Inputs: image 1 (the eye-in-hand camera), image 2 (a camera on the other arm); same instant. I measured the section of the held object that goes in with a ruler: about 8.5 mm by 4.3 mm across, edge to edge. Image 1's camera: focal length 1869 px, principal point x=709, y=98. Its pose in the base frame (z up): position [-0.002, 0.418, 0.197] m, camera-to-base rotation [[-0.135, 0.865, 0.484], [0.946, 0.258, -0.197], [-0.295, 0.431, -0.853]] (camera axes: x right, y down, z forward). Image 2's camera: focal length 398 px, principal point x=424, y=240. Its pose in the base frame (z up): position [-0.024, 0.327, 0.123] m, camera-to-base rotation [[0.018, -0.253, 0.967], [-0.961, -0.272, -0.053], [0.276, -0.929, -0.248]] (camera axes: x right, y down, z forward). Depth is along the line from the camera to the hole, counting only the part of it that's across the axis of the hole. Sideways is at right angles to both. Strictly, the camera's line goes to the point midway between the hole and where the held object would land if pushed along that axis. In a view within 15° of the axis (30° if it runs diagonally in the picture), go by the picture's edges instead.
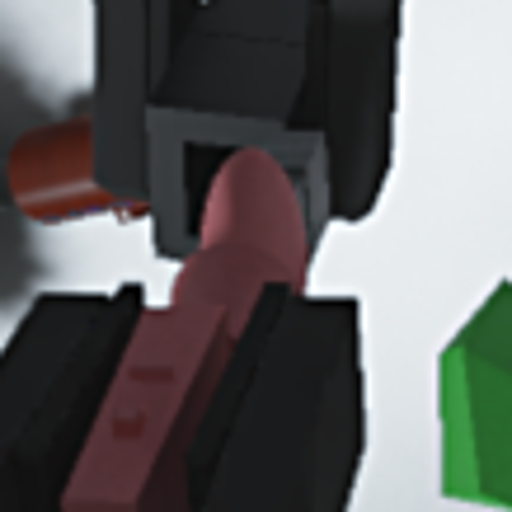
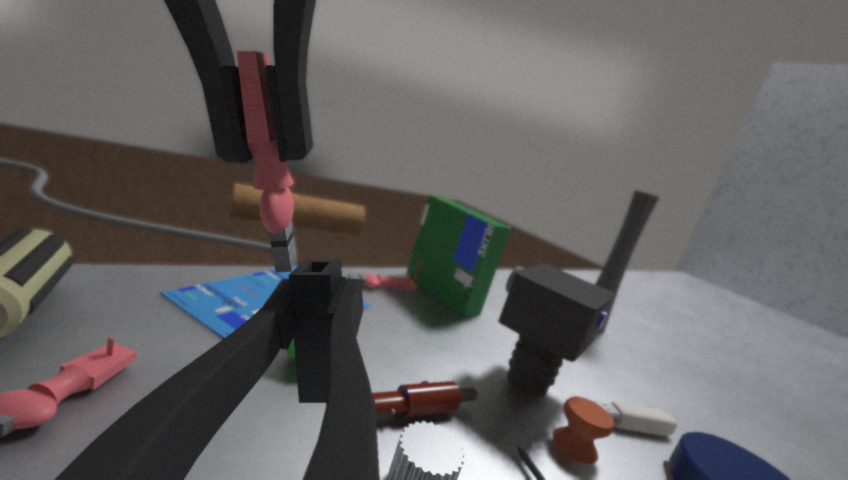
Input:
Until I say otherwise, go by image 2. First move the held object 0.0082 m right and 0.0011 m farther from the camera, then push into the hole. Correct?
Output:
Not yet. Swing the held object's back end 3° right and 8° farther from the camera, pivoting on its tip. Twist it 6° clockwise, as seen from its back end. Then make that move, and slide it straight in.
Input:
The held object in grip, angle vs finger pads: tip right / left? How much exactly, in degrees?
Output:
0°
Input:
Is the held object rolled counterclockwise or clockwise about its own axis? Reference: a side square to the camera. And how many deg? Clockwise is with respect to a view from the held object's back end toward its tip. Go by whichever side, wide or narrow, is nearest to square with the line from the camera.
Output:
Clockwise, 15°
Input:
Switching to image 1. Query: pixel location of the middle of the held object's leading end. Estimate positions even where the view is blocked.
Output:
x=302, y=176
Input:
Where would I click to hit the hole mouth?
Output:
x=217, y=192
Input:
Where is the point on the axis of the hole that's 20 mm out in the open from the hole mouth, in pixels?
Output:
x=150, y=337
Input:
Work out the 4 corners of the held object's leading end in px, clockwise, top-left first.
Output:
x=274, y=131, x=323, y=131, x=329, y=220, x=280, y=219
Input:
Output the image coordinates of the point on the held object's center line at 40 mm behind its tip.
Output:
x=180, y=433
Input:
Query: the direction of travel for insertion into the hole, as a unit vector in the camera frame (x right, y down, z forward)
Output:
[0.03, -0.51, 0.86]
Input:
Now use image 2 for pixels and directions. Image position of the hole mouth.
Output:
x=316, y=266
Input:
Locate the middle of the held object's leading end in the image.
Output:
x=286, y=266
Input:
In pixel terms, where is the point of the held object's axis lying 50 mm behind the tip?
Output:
x=257, y=79
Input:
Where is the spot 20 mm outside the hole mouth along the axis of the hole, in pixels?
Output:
x=312, y=199
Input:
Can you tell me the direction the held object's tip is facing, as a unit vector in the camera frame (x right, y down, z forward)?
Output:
[0.02, 0.93, 0.37]
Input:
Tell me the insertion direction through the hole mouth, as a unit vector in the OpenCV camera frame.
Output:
[0.00, 0.97, 0.23]
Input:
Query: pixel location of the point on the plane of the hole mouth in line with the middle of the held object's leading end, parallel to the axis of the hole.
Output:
x=287, y=270
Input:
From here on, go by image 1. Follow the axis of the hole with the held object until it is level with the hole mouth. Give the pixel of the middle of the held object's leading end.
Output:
x=305, y=167
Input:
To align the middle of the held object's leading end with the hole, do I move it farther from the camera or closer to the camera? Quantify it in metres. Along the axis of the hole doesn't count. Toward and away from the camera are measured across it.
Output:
Farther, 0.0058 m
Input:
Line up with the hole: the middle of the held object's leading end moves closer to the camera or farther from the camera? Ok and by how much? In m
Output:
Farther, 0.0058 m
